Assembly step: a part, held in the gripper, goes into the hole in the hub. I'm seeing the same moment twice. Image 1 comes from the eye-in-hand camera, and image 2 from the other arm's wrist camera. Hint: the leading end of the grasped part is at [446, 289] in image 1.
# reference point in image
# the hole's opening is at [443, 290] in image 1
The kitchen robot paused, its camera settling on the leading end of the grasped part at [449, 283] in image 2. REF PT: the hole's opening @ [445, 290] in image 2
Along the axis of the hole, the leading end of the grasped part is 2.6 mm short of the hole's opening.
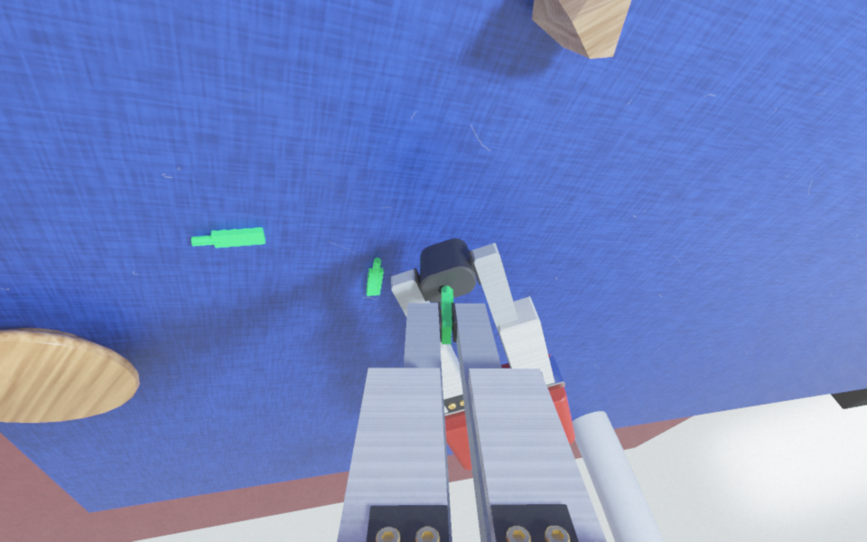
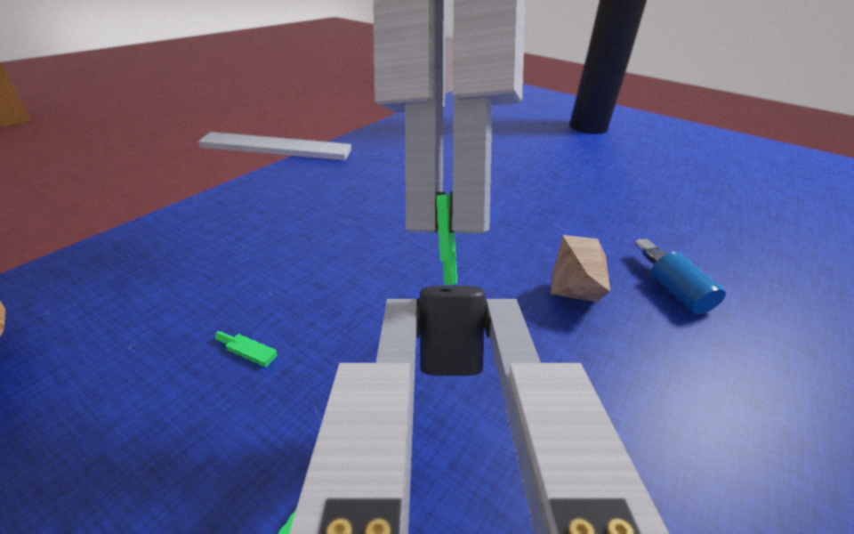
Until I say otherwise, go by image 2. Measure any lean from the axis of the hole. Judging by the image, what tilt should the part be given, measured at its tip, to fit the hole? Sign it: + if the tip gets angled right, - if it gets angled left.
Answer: -3.4°
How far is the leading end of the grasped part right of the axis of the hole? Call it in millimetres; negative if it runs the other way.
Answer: +1.8
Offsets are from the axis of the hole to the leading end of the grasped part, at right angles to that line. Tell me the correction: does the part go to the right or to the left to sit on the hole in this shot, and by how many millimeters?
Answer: To the left, 1.8 millimeters
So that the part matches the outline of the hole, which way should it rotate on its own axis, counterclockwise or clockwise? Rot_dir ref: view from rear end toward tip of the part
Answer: counterclockwise
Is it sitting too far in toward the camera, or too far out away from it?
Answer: Too far out away from it
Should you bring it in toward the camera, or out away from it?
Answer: In toward the camera
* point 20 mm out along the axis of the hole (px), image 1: [445, 312]
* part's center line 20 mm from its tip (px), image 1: [446, 312]
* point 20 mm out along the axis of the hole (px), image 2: [445, 243]
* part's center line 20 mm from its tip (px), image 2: [447, 237]
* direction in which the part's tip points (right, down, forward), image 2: [0.06, 0.98, 0.18]
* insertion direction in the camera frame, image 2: [0.00, 0.98, 0.19]
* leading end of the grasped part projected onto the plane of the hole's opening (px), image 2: [449, 289]
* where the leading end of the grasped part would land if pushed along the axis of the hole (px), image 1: [446, 287]
